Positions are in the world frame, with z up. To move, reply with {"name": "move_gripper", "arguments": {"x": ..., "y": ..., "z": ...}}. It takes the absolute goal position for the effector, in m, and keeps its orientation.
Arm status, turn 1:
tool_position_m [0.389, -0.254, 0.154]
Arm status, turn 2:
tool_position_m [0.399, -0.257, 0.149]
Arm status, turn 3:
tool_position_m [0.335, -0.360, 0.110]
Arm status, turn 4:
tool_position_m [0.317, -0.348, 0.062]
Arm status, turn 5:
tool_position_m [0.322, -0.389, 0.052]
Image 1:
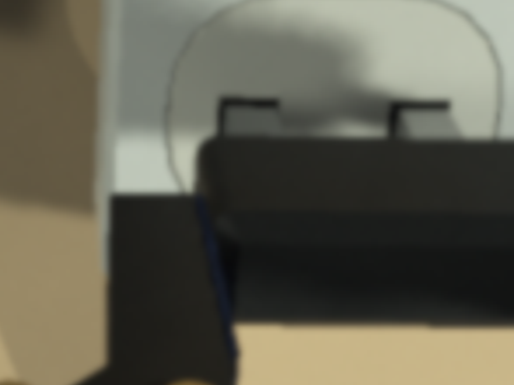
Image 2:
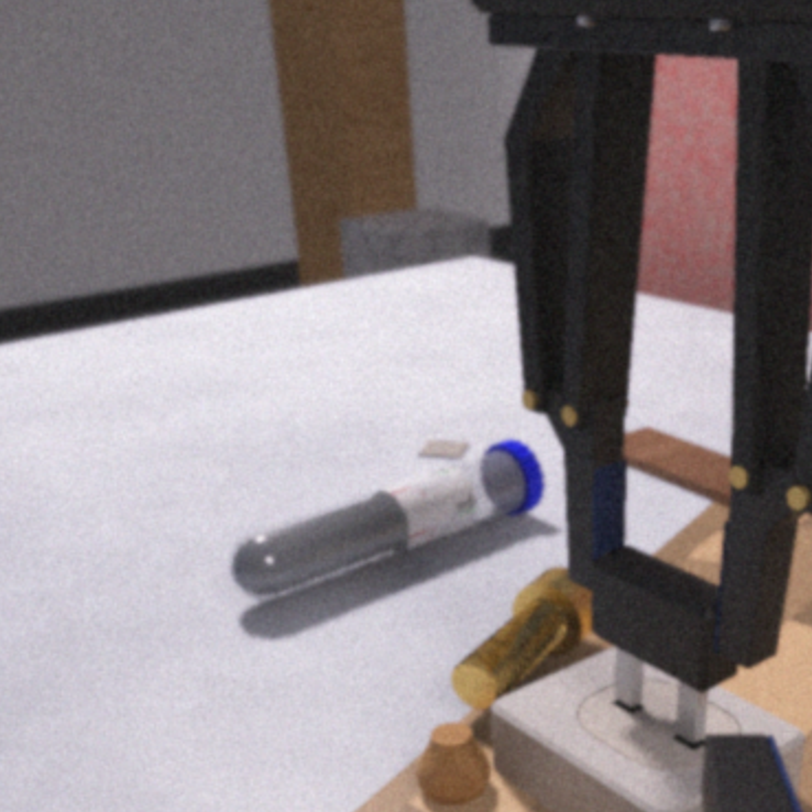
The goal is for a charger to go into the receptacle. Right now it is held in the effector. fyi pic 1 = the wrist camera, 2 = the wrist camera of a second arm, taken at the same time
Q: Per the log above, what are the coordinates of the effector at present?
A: [0.322, -0.389, 0.052]
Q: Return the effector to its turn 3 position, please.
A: {"name": "move_gripper", "arguments": {"x": 0.335, "y": -0.360, "z": 0.110}}
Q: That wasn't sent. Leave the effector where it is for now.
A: {"name": "move_gripper", "arguments": {"x": 0.322, "y": -0.389, "z": 0.052}}
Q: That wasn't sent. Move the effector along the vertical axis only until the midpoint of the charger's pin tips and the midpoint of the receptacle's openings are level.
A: {"name": "move_gripper", "arguments": {"x": 0.322, "y": -0.389, "z": 0.051}}
